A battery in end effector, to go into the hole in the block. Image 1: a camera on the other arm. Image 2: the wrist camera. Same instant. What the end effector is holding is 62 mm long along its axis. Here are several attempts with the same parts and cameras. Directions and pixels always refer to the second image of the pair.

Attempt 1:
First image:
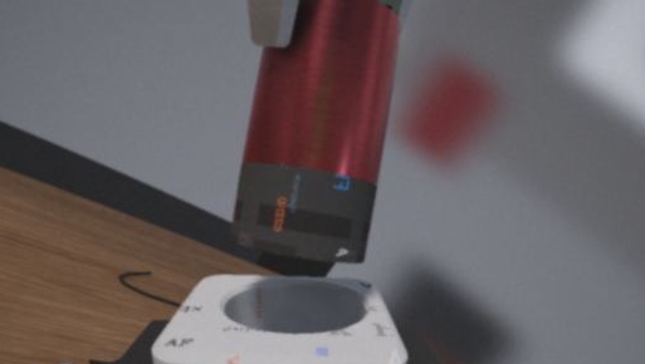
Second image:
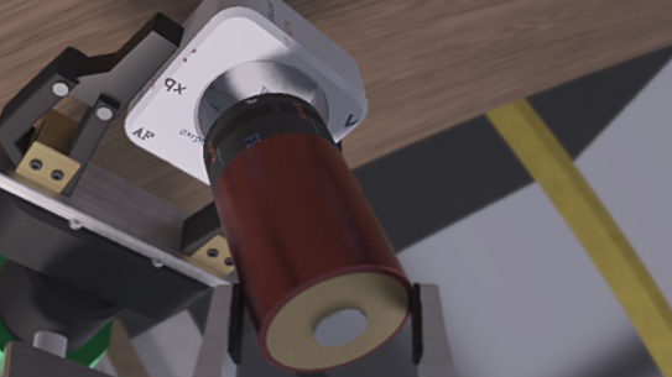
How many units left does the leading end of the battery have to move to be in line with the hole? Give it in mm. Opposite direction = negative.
1
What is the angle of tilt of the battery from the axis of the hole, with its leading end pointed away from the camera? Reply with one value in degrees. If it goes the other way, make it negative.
1
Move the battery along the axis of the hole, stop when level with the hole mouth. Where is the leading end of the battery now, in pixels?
(263, 116)
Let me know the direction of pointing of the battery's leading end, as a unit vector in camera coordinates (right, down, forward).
[-0.33, -0.78, 0.53]

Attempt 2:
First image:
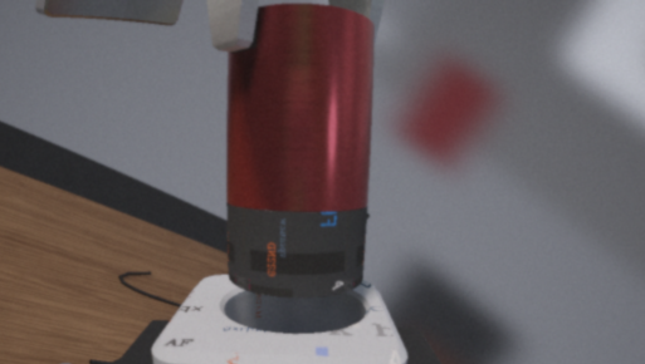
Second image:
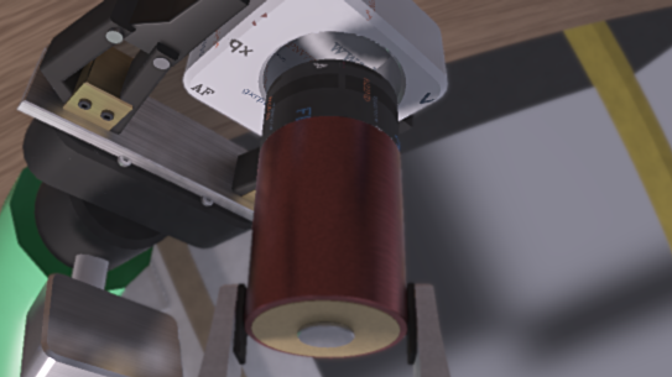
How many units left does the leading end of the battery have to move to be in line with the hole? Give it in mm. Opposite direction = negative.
0
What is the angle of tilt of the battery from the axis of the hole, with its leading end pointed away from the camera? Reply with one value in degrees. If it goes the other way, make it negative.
0
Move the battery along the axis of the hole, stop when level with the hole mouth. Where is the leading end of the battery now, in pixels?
(332, 86)
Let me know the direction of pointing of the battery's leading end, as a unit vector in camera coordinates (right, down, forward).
[0.00, -0.93, 0.37]

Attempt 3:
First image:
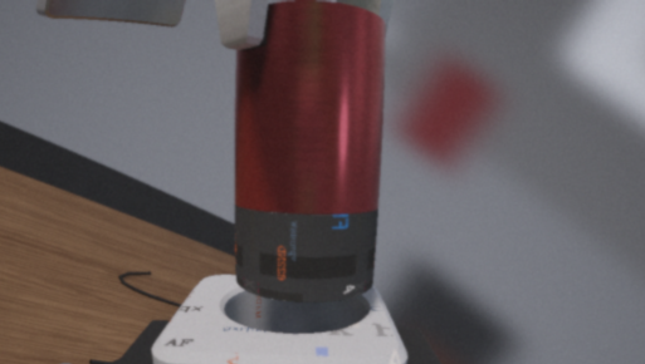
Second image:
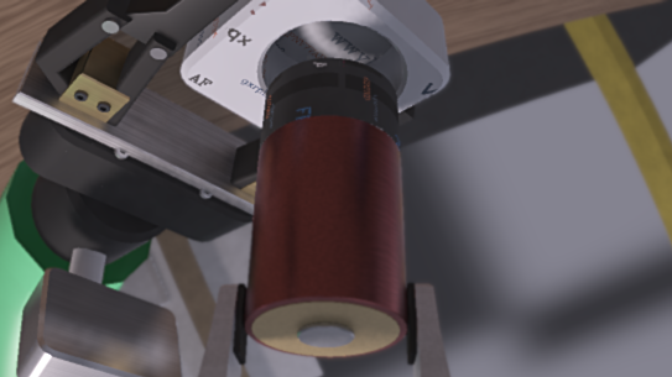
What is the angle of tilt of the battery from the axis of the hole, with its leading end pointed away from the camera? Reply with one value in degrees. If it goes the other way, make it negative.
0
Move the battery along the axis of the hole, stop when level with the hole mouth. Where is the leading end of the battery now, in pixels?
(332, 84)
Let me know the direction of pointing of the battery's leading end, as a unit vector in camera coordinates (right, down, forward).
[0.00, -0.93, 0.36]

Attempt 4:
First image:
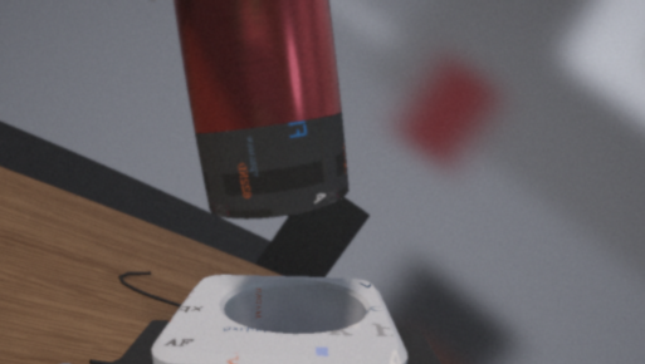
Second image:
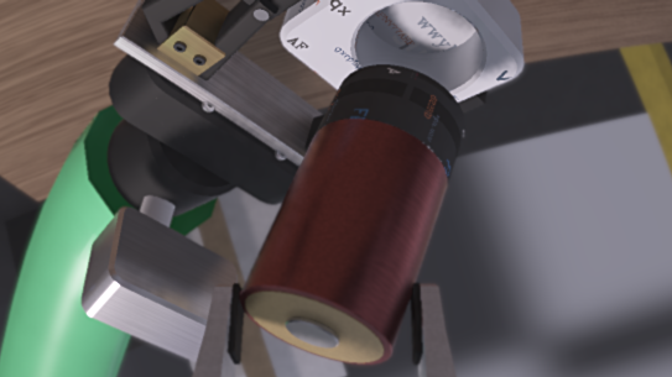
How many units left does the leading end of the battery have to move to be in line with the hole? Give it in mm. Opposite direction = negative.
-3
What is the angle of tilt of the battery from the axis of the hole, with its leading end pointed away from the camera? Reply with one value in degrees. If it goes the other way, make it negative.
0
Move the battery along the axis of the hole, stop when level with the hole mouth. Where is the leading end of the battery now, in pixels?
(407, 44)
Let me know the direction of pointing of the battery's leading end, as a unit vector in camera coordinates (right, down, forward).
[0.32, -0.88, 0.35]
